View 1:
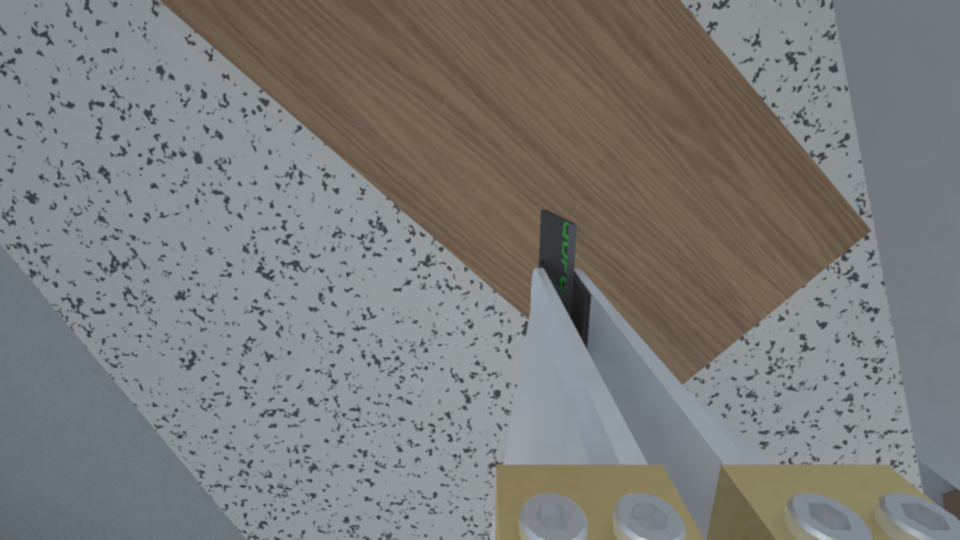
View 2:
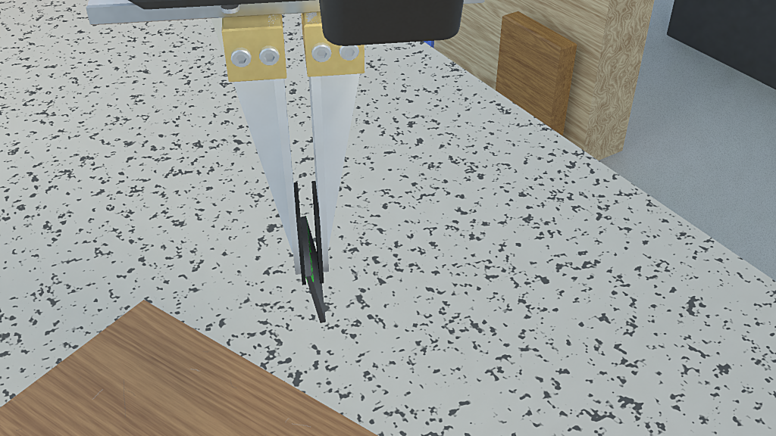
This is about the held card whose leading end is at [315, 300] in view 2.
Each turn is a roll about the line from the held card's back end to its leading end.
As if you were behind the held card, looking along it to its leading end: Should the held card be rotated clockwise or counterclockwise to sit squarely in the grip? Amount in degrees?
counterclockwise, 9°
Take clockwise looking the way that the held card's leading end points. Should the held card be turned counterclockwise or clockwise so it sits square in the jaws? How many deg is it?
counterclockwise, 9°
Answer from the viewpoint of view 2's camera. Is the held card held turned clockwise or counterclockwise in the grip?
counterclockwise
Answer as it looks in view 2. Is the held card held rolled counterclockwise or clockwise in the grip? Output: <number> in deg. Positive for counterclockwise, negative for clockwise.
+9
